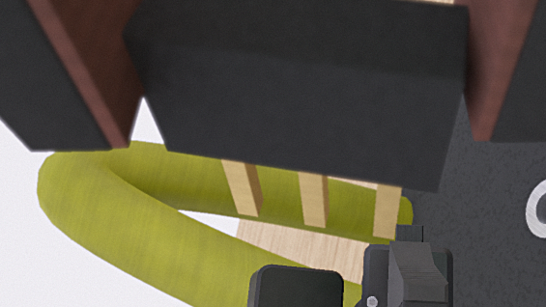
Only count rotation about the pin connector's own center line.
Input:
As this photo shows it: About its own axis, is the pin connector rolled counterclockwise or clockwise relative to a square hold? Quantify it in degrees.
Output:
12.6 degrees clockwise

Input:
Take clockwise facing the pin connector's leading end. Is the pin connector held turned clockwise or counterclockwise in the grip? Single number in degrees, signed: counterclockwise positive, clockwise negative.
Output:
12.6

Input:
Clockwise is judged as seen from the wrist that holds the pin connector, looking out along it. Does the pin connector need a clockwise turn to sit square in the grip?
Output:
no
